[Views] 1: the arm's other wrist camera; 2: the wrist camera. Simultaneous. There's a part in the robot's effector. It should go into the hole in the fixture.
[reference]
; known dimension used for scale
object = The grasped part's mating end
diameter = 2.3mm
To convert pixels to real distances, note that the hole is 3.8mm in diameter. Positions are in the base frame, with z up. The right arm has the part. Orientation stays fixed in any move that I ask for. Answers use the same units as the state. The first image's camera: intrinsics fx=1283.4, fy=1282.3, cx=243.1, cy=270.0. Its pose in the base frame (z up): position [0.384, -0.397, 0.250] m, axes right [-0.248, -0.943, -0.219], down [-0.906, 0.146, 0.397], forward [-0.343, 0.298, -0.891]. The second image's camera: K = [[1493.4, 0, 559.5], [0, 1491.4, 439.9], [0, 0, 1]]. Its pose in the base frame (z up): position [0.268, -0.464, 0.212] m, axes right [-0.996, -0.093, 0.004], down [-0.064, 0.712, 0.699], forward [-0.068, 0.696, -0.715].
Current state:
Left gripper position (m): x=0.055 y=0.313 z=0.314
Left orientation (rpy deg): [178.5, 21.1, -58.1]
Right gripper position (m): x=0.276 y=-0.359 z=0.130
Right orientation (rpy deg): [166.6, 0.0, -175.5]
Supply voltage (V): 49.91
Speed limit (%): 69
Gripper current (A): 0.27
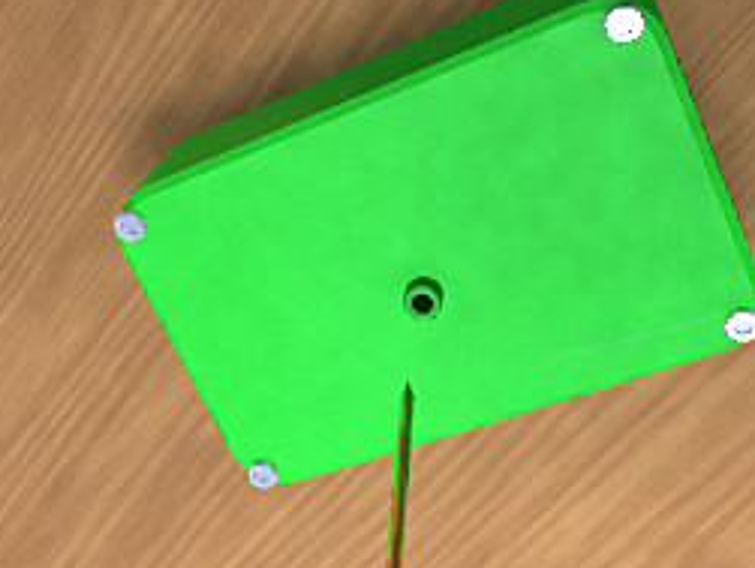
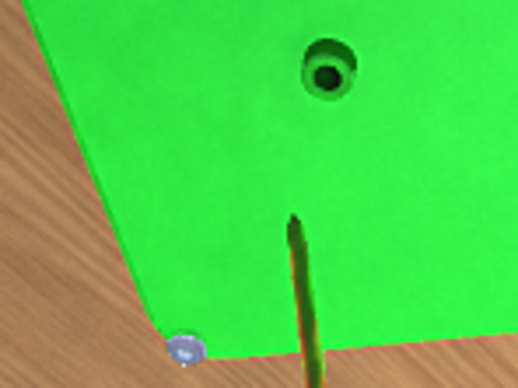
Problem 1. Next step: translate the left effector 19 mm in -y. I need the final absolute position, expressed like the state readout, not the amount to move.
x=0.055 y=0.294 z=0.314
